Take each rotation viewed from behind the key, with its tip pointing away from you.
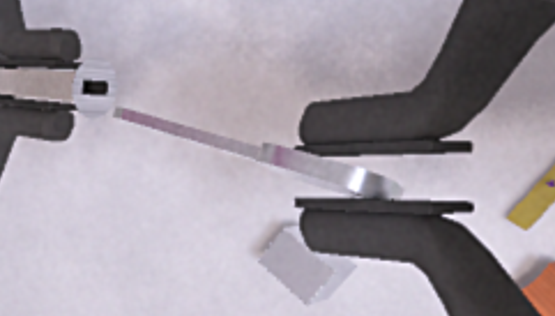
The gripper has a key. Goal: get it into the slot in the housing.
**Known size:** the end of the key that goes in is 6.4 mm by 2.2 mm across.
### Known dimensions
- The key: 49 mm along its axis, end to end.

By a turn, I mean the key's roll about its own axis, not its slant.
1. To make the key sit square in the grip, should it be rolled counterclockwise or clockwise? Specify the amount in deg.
counterclockwise, 9°
